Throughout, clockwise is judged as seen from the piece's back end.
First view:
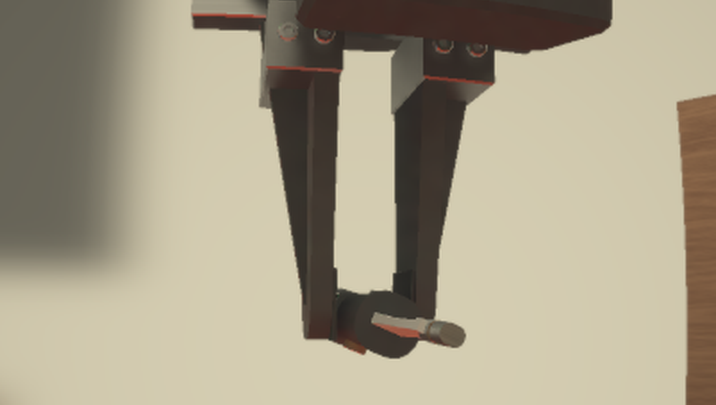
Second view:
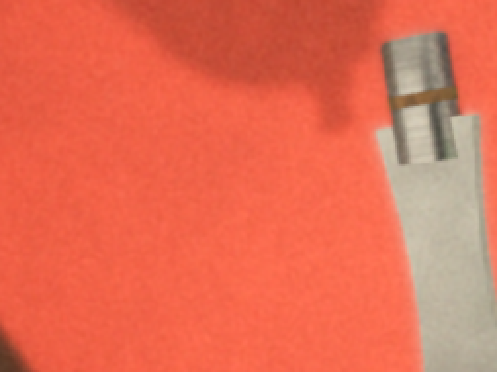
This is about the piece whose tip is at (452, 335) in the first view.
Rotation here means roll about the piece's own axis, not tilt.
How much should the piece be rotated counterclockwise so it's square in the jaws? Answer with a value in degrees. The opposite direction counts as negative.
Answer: -22
